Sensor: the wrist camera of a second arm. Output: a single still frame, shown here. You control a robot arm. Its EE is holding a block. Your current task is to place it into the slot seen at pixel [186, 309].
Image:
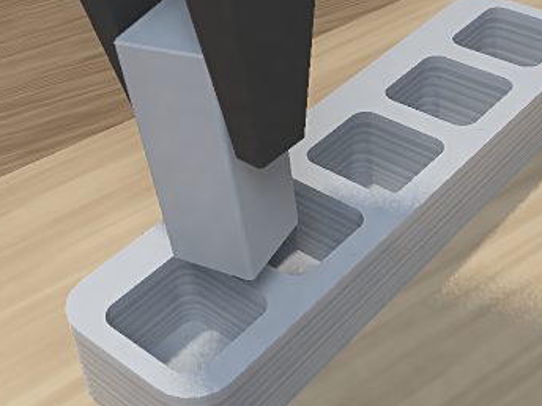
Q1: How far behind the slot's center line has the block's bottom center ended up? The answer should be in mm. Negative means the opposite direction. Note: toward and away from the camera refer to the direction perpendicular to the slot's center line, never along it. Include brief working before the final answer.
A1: Bottom at [236, 239], slot at [186, 309]
Gap along the axis ≈ 9.4 mm
Pushed straight in, it lands at [238, 268]
Its miss has a component of 35.6 px away from the viewer
Scale that way ≈ 3.14 px/mm
Offset = 35.6 / 3.14 = 11.3 mm
So: +11.3
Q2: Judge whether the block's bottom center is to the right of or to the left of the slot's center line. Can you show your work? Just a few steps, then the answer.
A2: Bottom at [236, 239], slot at [186, 309]
Gap along the axis ≈ 9.4 mm
Pushed straight in, it lands at [238, 268]
Its miss has a component of 55.6 px to the right
Scale that way ≈ 4.35 px/mm
Offset = 55.6 / 4.35 = 12.8 mm
So: Right
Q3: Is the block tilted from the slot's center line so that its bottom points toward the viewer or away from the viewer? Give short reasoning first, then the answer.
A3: If it were straight, the block would be seen about 47° from end-on
It's seen about 49° from end-on
Its rear end leans 49 - 47 = 2° away from the viewer, so its bottom points toward the viewer
So: Toward
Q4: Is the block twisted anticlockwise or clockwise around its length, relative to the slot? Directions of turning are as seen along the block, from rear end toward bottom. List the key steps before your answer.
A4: Across its bottom, its midline runs from [198, 228] to [275, 250]
Matched to the slot, that would run from [203, 223] to [271, 255]
So it's rolled about 10° anticlockwise
So: Anticlockwise
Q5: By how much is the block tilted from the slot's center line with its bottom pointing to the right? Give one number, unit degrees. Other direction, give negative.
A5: +6
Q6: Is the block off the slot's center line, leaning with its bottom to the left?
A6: No
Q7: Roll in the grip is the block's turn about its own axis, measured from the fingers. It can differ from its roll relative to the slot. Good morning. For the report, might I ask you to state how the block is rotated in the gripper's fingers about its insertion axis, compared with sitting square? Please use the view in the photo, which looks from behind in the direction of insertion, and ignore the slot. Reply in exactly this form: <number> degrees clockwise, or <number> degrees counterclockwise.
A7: 14 degrees counterclockwise
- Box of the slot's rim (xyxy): [96, 247, 276, 381]
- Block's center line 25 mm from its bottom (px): [217, 149]
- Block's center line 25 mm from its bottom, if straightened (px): [230, 150]
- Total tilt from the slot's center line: 6 degrees
